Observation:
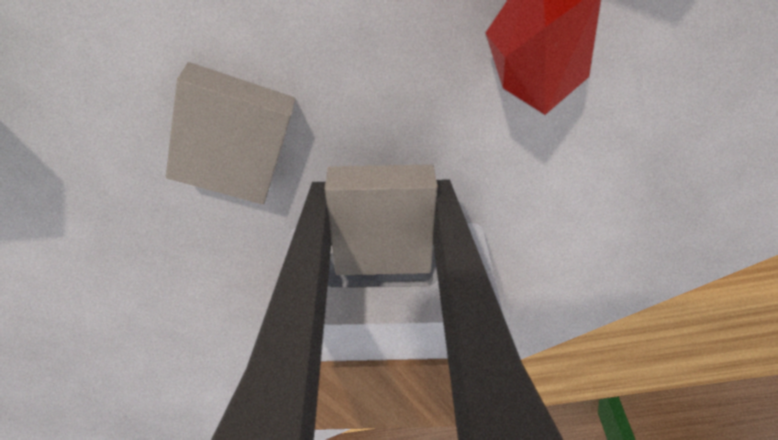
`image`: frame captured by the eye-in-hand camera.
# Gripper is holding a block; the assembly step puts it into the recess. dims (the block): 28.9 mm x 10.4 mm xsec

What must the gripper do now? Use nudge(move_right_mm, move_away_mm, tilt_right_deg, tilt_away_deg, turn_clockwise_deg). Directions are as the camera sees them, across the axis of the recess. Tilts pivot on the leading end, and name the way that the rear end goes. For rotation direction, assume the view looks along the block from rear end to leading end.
nudge(-1.3, 0.5, 0, 0, 0)
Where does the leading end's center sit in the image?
(382, 261)
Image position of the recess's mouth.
(378, 265)
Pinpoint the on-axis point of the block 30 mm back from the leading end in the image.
(381, 185)
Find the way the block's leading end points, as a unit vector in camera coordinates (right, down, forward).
[0.01, 0.74, 0.67]
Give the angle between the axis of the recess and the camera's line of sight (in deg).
42.4°
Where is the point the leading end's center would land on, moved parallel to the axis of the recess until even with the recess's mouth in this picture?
(382, 266)
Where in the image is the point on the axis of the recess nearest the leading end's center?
(378, 260)
